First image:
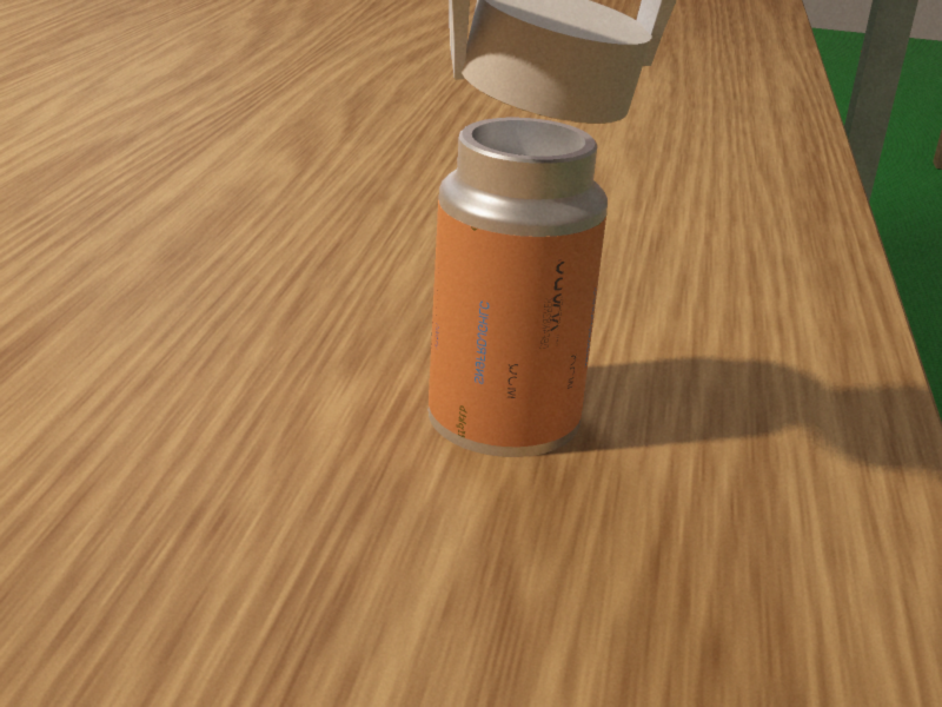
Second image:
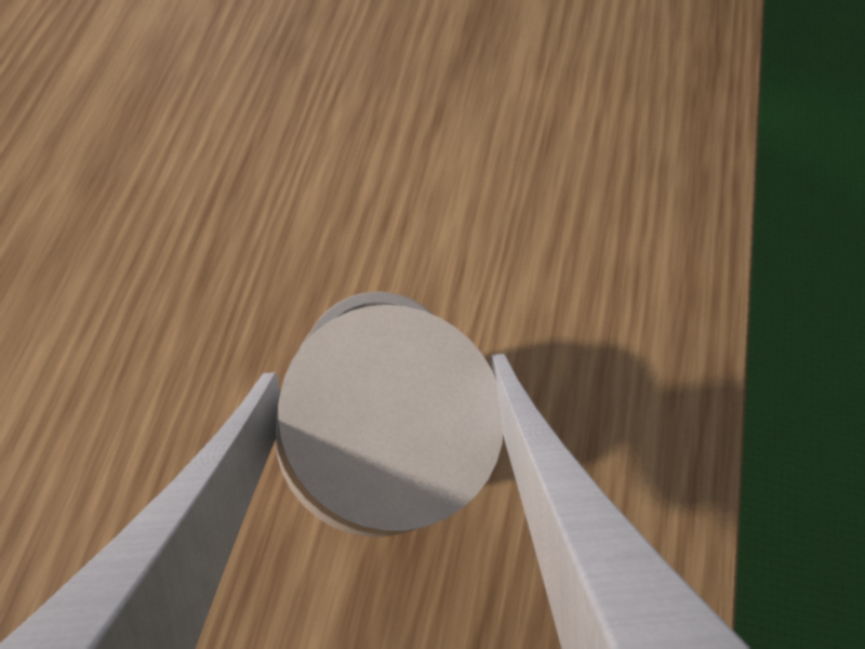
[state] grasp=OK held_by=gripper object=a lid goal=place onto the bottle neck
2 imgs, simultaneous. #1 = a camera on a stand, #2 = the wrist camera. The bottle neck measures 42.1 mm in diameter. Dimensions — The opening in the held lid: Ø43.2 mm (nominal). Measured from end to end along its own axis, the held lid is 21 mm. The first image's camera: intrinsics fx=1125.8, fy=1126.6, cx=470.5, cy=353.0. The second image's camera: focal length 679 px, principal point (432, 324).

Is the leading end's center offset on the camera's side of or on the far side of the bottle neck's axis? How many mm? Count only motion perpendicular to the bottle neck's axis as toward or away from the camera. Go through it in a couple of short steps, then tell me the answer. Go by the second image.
The second image: leading end at (377, 432), bottle neck at (378, 358)
The first image: leading end at (544, 90), bottle neck at (528, 137)
Let g be the gap along the axis, d the offset away from the second image's camera, and s the offset to the right in the second image
s ≈ 0.0 mm
In the second image it looks -17.2 mm out along the axis: 0.34 g + 0.94 d = -17.2
In the first image it looks 13.0 mm out along the axis: 0.95 g + 0.3 d + 0.04 s = 13.0
Solving: g = 22.0 mm, d = -26.2 mm
Answer: camera's side, 26.2 mm
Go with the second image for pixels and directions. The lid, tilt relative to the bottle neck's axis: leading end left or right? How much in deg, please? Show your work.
Leading end at (377, 432)
20 mm back along its center line: (394, 412)
If it were straight, that would be at (378, 408)
The difference has a component of 16.2 px right
At about 4.84 px/mm, that's 16.2 / 4.84 = 3.3 mm
Its upper end leans asin(3.3 / 20) = 9° that way, so its leading end points left
Answer: left, 9°
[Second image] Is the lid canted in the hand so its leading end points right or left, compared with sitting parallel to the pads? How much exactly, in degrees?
left, 15°
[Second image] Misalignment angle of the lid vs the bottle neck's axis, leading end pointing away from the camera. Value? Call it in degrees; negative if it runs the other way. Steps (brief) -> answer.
Leading end at (377, 432)
20 mm back along its center line: (394, 412)
If it were straight, that would be at (378, 408)
The difference has a component of 3.9 px towards the camera
At about 4.69 px/mm, that's 3.9 / 4.69 = 0.8 mm
Its upper end leans asin(0.8 / 20) = 2° that way, so its leading end points away from the camera
Answer: 2
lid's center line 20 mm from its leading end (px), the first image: (564, 17)
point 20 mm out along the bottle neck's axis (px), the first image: (534, 71)
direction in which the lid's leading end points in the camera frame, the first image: [-0.23, 0.84, 0.49]
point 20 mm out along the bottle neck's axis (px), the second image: (379, 331)
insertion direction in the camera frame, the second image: [-0.08, 0.39, 0.92]
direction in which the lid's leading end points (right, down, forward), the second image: [-0.24, 0.34, 0.91]
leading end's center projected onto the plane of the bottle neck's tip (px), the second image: (377, 452)
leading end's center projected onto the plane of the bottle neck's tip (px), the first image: (537, 166)
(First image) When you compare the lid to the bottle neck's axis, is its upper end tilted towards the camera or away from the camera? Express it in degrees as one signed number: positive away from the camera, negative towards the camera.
-1
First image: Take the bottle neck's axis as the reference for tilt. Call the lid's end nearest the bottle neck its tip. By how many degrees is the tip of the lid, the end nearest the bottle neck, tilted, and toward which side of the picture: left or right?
10° to the left
